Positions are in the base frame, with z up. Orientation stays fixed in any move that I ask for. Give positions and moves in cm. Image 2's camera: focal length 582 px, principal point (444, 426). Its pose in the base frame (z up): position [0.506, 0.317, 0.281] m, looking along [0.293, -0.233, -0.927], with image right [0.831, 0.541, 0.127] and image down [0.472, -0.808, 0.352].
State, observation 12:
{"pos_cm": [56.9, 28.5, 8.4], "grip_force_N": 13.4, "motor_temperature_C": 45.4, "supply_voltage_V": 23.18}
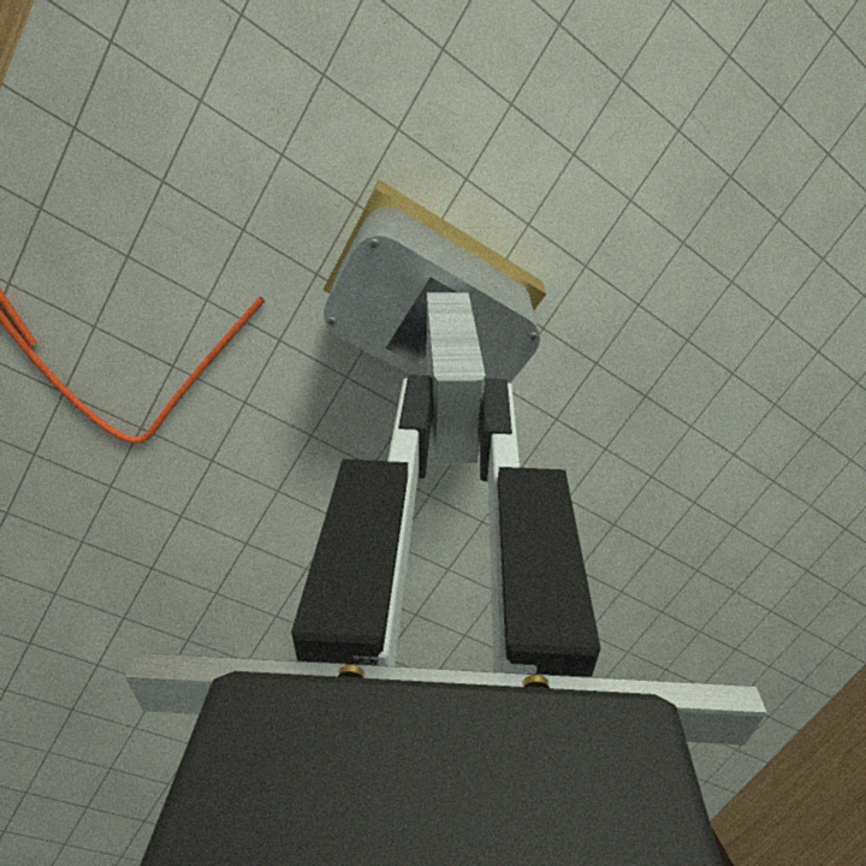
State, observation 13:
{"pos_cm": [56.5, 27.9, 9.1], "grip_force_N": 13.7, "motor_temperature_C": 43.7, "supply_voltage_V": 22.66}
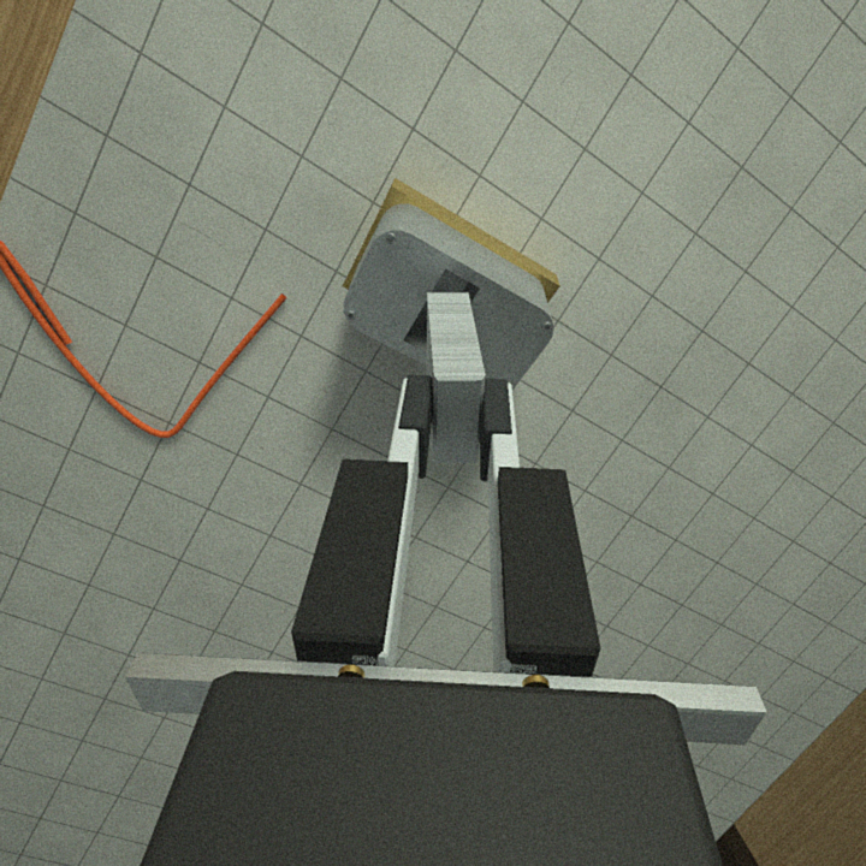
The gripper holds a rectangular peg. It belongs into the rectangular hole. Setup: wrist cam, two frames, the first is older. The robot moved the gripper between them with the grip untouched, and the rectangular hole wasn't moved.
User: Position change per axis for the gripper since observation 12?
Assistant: [-0.4, -0.6, 0.7]
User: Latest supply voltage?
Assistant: 22.66 V
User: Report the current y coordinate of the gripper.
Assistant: 27.9 cm
